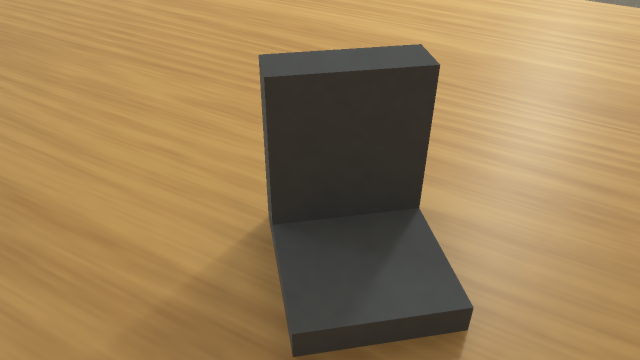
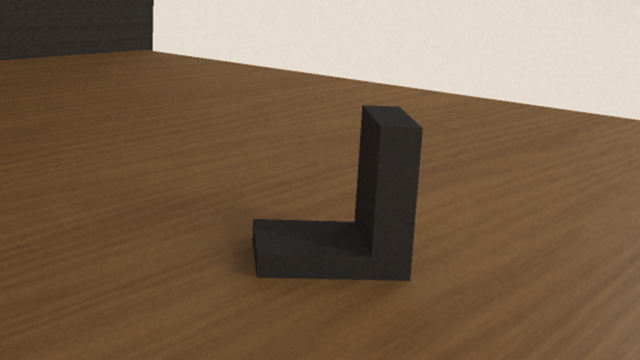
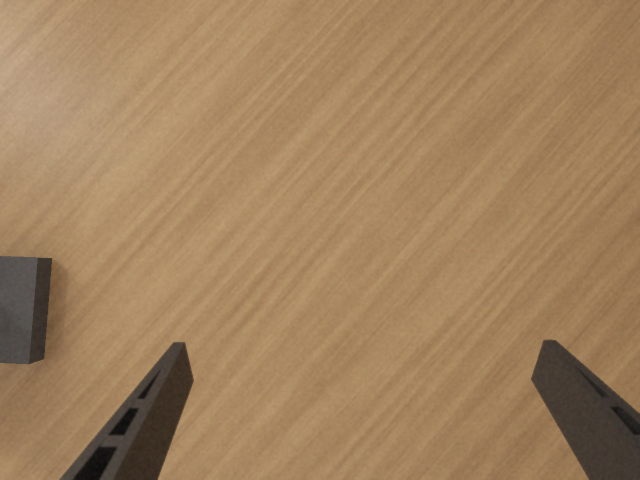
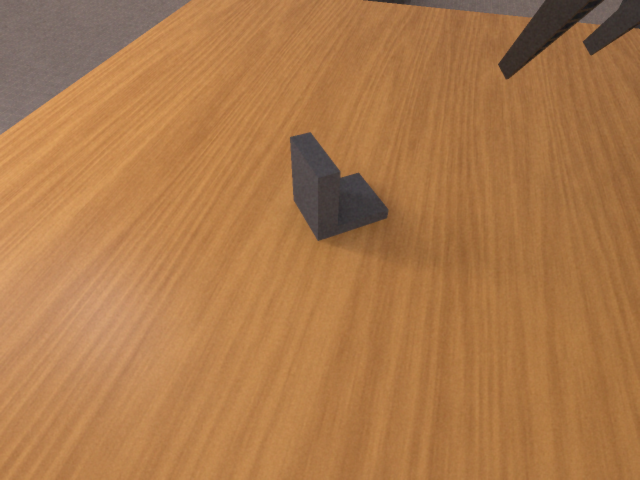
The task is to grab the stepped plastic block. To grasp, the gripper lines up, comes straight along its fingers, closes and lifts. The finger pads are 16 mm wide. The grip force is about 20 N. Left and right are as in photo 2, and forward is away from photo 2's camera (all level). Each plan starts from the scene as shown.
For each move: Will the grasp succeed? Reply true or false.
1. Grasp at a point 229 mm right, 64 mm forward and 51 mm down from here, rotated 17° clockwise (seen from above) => false
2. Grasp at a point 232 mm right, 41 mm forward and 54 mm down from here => true
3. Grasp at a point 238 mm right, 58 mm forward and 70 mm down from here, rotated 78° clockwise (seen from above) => false
